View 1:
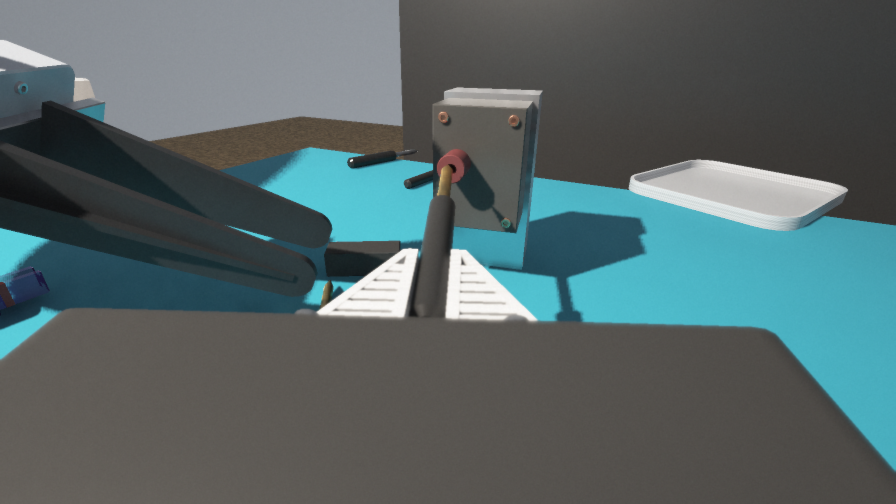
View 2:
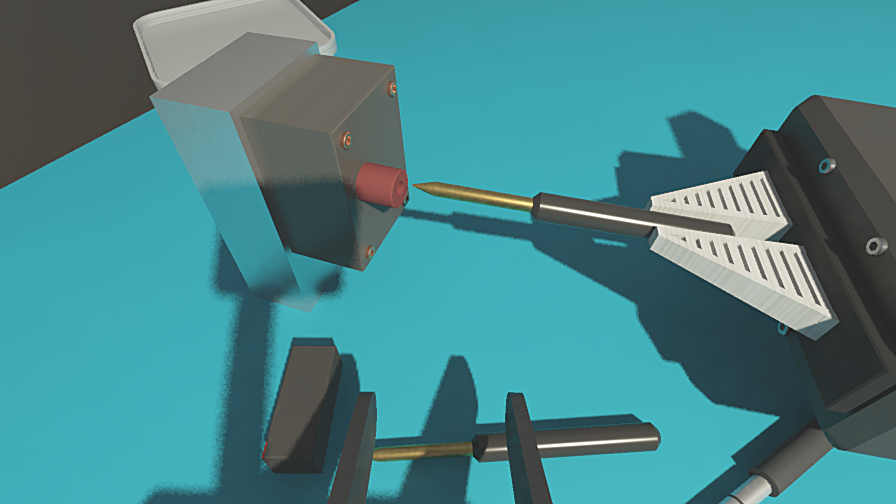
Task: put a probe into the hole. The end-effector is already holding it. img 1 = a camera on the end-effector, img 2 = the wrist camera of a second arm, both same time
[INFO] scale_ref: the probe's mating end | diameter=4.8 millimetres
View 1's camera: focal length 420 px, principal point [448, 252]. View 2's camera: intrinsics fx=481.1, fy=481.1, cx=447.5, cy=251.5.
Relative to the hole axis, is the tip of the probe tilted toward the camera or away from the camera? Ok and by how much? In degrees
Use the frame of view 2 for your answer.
14° toward
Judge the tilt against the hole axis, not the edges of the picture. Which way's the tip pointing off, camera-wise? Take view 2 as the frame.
Toward the camera.
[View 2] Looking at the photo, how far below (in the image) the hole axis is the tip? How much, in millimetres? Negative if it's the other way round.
-2.2
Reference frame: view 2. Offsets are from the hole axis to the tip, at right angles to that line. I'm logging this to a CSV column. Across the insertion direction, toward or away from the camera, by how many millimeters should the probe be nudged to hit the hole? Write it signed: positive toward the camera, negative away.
-2.2
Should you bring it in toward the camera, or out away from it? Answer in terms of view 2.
Out away from it
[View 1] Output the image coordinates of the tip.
[447, 165]
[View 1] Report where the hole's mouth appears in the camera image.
[450, 169]
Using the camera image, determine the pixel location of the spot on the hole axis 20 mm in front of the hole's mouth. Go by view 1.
[438, 181]
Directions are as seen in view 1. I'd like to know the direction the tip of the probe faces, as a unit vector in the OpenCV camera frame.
[0.05, -0.54, 0.84]
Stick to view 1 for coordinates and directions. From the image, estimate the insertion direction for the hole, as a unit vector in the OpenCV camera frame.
[0.25, -0.41, 0.88]
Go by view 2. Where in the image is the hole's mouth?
[400, 189]
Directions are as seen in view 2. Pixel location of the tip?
[412, 185]
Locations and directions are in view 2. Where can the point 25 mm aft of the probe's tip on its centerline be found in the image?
[489, 198]
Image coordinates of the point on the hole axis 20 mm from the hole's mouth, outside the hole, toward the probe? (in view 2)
[457, 201]
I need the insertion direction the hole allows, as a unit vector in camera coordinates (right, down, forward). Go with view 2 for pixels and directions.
[-0.94, -0.23, 0.26]
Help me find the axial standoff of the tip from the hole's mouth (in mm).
4.8
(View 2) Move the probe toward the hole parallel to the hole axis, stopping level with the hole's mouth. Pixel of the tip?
[399, 182]
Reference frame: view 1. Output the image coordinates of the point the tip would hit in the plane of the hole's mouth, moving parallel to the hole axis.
[450, 162]
